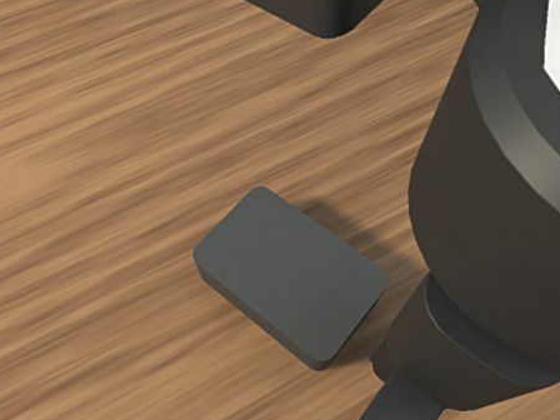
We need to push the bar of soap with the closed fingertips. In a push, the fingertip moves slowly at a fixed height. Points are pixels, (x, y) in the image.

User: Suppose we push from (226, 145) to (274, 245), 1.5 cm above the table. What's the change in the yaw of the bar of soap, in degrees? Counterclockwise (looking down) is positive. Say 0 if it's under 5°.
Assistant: 0
